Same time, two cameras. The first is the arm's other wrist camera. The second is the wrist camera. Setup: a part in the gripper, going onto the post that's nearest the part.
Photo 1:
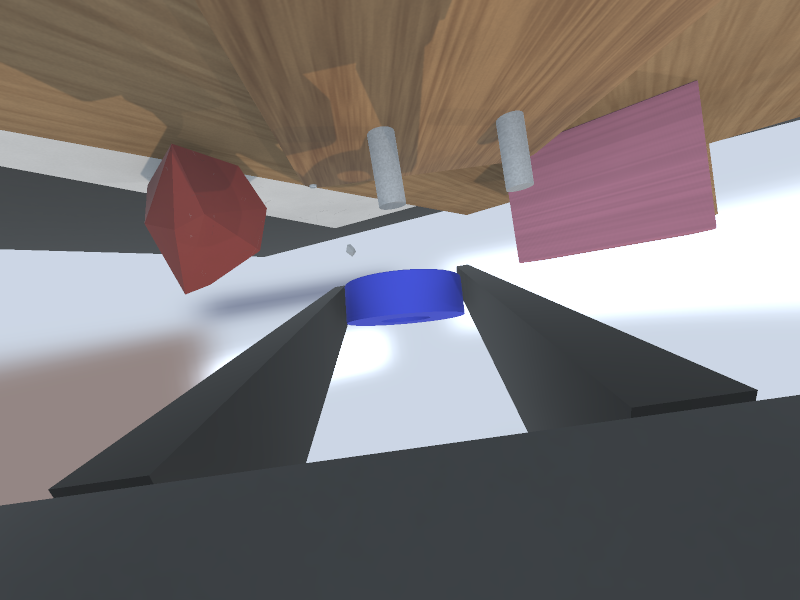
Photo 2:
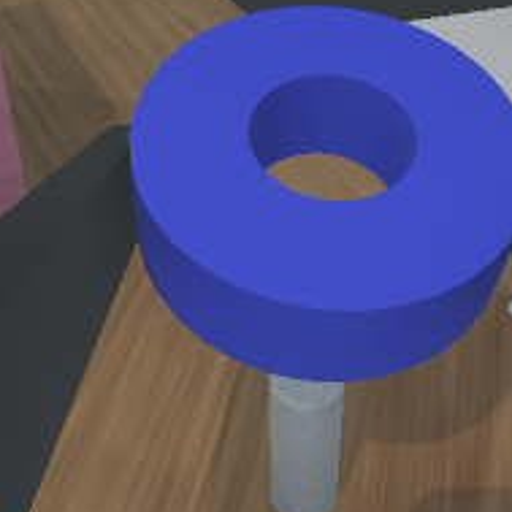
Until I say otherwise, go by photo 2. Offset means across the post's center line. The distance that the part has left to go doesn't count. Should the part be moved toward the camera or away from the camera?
toward the camera
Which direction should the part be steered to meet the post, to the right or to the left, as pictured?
It should be steered to the left.
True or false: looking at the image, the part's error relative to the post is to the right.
True
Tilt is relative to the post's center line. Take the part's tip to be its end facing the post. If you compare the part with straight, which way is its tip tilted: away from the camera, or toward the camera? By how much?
Away from the camera, 11 degrees
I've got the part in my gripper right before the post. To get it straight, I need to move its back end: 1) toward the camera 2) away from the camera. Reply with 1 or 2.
2
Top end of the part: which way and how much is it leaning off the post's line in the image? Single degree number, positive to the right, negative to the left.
4°
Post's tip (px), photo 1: x=392, y=205
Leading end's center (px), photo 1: x=402, y=283
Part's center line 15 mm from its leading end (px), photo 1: x=405, y=314
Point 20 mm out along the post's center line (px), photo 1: x=399, y=248
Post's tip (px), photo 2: x=306, y=377
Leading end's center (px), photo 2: x=321, y=211
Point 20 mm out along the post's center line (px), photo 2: x=308, y=295
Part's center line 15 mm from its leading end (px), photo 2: x=331, y=144
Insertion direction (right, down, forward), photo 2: [-0.01, 0.84, 0.54]
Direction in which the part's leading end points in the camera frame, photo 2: [-0.07, 0.72, 0.69]
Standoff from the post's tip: 36.5 mm
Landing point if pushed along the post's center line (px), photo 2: x=316, y=371
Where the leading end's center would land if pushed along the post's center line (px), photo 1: x=389, y=207
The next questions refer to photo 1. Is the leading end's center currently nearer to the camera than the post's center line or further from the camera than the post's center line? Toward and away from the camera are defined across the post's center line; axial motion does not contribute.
Further
